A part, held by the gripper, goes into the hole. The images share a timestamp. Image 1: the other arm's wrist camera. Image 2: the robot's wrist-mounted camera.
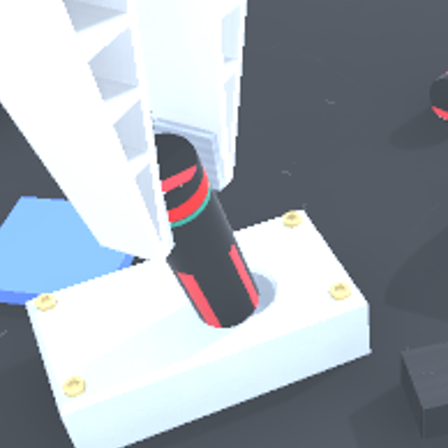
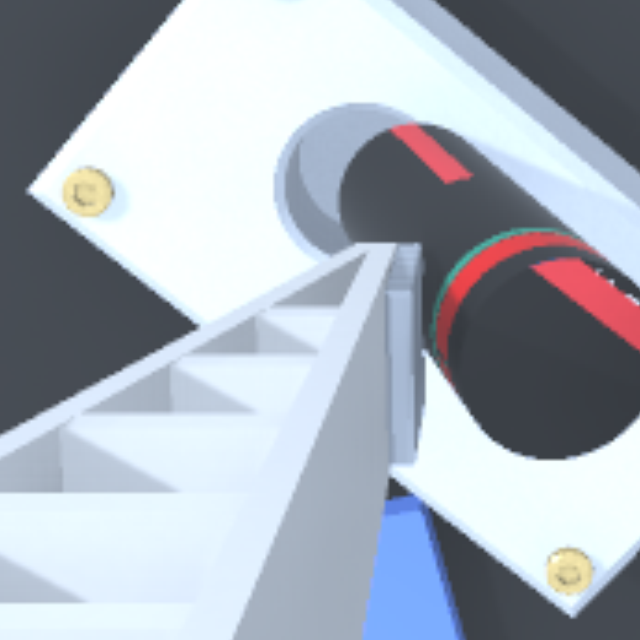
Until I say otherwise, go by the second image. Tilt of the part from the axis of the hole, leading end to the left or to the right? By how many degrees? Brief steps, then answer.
Leading end at (415, 198)
50 mm back along its center line: (540, 335)
If it were straight, that would be at (377, 356)
The difference has a component of 150.6 px to the right
At about 11.61 px/mm, that's 150.6 / 11.61 = 13.0 mm
Its rear end leans asin(13.0 / 50) = 15° that way, so its leading end points to the left
So: left, 15°
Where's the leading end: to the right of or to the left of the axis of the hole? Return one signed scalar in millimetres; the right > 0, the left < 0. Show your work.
Leading end at (415, 198), hole at (363, 190)
Gap along the axis ≈ 2.6 mm
Pushed straight in, it lands at (416, 192)
Its miss has a component of 51.3 px to the right
Scale that way ≈ 8.72 px/mm
Offset = 51.3 / 8.72 = 5.9 mm
So: +5.9
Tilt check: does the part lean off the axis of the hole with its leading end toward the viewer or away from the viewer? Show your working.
Leading end at (415, 198)
50 mm back along its center line: (540, 335)
If it were straight, that would be at (377, 356)
The difference has a component of 56.4 px toward the viewer
At about 10.91 px/mm, that's 56.4 / 10.91 = 5.2 mm
Its rear end leans asin(5.2 / 50) = 6° that way, so its leading end points away from the viewer
So: away
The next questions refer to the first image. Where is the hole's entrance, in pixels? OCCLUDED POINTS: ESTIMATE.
(240, 291)
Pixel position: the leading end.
(227, 299)
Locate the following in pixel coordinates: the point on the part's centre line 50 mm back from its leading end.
(167, 185)
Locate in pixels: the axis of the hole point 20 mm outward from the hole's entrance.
(229, 235)
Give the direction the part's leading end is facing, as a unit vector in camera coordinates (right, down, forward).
[0.16, 0.44, 0.88]
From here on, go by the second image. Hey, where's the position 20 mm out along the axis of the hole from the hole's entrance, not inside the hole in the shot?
(345, 241)
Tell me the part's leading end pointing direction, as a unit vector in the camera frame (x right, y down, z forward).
[-0.26, -0.22, 0.94]
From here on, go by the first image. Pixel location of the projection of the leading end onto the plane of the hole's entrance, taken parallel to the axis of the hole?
(228, 306)
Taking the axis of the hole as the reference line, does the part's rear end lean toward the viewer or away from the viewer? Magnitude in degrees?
toward, 14°
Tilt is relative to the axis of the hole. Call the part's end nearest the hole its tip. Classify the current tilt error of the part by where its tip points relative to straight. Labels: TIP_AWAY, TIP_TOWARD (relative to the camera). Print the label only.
TIP_AWAY
